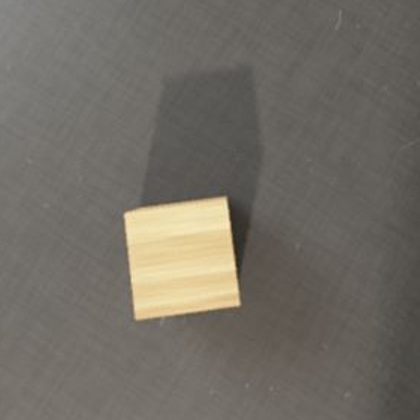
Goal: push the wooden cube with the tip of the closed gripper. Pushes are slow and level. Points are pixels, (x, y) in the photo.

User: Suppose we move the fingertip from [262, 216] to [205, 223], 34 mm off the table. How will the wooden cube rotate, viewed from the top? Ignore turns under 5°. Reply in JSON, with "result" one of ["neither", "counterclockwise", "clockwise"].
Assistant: {"result": "counterclockwise"}
